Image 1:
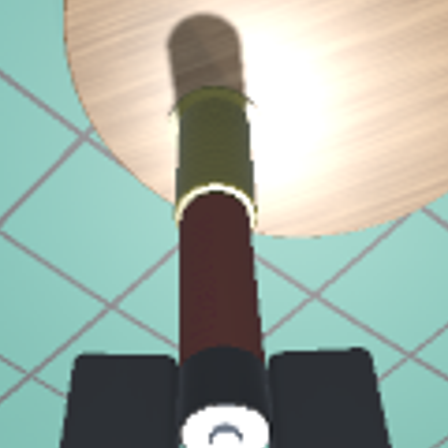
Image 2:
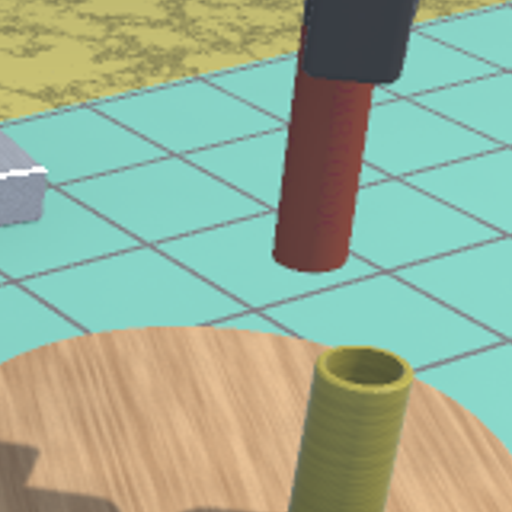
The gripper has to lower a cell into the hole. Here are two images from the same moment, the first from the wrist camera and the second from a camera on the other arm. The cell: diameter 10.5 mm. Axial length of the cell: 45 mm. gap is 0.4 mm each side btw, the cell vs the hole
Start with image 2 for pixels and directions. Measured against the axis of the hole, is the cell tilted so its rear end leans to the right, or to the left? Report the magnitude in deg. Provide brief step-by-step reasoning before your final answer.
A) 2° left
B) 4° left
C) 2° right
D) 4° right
Leading end at (309, 259)
20 mm back along its center line: (328, 124)
If it were straight, that would be at (332, 126)
The difference has a component of 4.7 px to the left
At about 7.5 px/mm, that's 4.7 / 7.5 = 0.6 mm
Its rear end leans asin(0.6 / 20) = 2° that way, so its leading end points to the right
Answer: A
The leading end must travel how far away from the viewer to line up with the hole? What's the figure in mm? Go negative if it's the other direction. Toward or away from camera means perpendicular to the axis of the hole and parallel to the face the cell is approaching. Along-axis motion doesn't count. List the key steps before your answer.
Image 2: leading end at (309, 259), hole at (364, 366)
Image 1: leading end at (215, 221), hole at (215, 217)
Let g be the gap along the axis, d the offset away from image 2's camera, and s the offset to the right in image 2
s ≈ -10.4 mm
In image 2 it looks 13.9 mm out along the axis: 0.89 g + 0.46 d + 0.01 s = 13.9
In image 1 it looks -0.1 mm across the axis (right is positive): 1.0 d + 0.03 s = -0.1
Solving: g = 15.6 mm, d = 0.2 mm
Answer: -0.2
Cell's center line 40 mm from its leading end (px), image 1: (224, 410)
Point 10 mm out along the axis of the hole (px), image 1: (216, 253)
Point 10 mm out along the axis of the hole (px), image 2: (377, 304)
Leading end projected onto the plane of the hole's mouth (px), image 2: (292, 356)
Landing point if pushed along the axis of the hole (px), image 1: (214, 166)
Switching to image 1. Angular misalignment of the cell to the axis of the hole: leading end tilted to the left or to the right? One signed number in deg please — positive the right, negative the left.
-1
